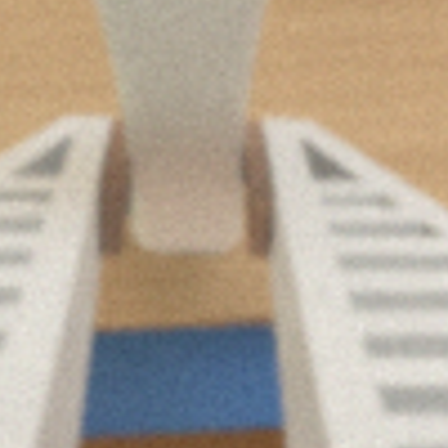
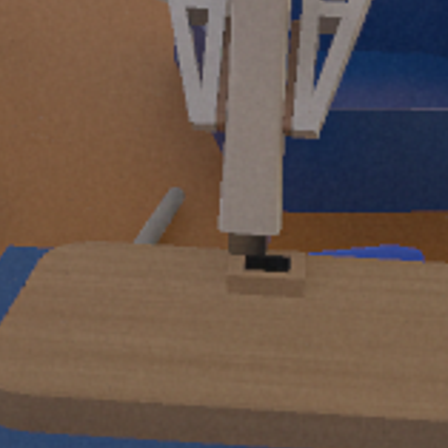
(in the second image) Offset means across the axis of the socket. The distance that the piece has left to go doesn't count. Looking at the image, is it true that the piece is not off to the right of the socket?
Yes
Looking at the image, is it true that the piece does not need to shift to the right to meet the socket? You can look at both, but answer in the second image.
No
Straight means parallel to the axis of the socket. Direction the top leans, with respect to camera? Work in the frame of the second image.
Toward the camera.
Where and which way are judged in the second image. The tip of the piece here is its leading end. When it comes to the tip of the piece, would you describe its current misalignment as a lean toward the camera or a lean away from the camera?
Away
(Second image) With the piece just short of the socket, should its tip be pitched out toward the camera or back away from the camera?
Out toward the camera
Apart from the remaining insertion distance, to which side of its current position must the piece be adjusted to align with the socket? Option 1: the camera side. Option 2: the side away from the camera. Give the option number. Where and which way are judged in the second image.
1
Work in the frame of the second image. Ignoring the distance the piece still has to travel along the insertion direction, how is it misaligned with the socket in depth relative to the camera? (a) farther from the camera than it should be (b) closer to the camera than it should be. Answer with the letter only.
a
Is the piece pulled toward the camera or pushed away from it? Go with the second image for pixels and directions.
pushed
